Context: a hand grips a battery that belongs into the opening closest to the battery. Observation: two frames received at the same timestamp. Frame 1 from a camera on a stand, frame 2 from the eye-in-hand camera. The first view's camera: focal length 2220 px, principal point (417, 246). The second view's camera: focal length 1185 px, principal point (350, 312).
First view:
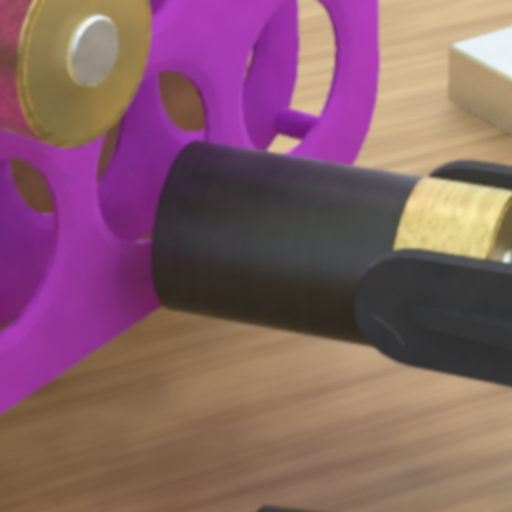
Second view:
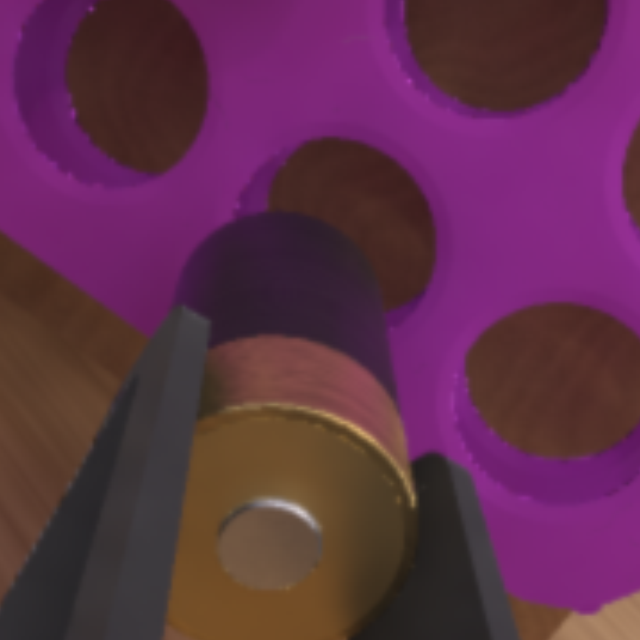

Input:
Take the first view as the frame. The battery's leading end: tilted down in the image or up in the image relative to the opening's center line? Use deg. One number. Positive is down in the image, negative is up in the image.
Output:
7
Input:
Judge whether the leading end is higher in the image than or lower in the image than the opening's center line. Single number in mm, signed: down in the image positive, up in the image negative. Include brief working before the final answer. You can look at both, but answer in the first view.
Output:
Leading end at (182, 224), opening at (159, 159)
Gap along the axis ≈ 4.3 mm
Pushed straight in, it lands at (160, 217)
Its miss has a component of 55.3 px down in the image
Scale that way ≈ 6.64 px/mm
Offset = 55.3 / 6.64 = 8.3 mm
So: 8.3
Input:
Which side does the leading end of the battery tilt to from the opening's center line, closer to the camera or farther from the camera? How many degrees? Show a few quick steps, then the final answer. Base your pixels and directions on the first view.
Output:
If it were straight, the battery would be seen about 55° from end-on
It's seen about 70° from end-on
Its back end leans 70 - 55 = 15° farther from the camera, so its leading end points closer to the camera
So: 15° closer
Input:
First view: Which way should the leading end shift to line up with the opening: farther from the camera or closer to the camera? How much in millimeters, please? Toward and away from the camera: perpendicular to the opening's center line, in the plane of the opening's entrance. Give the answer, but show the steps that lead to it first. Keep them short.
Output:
The first view: leading end at (182, 224), opening at (159, 159)
The second view: leading end at (278, 309), opening at (331, 244)
Let g be the gap along the axis, d the offset away from the first view's camera, and s the offset downward in the first view
s ≈ 8.3 mm
In the first view it looks 6.2 mm out along the axis: 0.81 g + 0.58 d - 0.01 s = 6.2
In the second view it looks 1.9 mm across the axis (down is positive): 0.95 d - 0.32 s = 1.9
Solving: g = 4.3 mm, d = 4.8 mm
So: 4.8 mm closer
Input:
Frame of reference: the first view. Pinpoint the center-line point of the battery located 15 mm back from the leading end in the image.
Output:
(275, 241)
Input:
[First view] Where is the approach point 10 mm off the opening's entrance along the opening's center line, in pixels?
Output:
(212, 175)
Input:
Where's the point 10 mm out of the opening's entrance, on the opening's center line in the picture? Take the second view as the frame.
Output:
(314, 258)
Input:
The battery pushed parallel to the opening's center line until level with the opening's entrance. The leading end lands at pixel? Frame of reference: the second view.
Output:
(286, 302)
